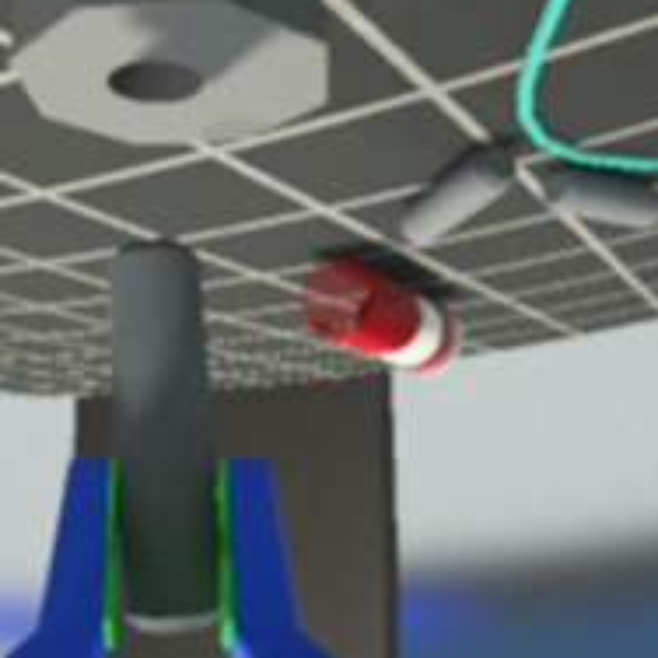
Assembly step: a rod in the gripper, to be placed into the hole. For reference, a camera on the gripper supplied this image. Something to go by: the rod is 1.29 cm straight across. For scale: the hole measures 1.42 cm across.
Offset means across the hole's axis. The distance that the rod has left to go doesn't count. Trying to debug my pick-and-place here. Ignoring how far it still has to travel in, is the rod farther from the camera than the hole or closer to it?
Farther

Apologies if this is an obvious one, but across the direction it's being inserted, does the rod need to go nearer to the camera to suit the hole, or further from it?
nearer

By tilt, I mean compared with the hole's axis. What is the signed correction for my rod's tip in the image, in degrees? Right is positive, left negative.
4°
